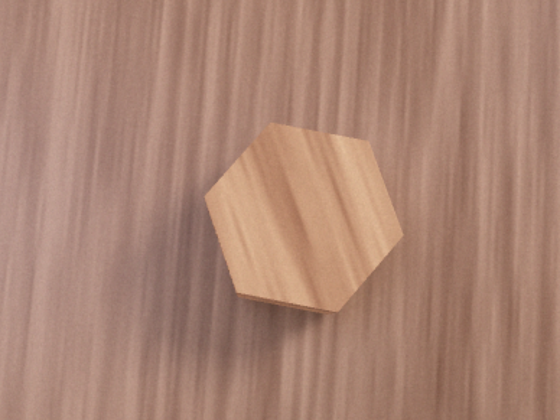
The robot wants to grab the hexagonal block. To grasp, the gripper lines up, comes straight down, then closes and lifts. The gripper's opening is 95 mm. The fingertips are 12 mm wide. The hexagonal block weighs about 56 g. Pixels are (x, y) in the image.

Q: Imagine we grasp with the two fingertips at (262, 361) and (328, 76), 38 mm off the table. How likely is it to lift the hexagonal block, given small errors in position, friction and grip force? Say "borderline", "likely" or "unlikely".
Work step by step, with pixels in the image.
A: Way in: clear.
Between the pads: nothing. They close 6 mm short of it.
Answer: unlikely
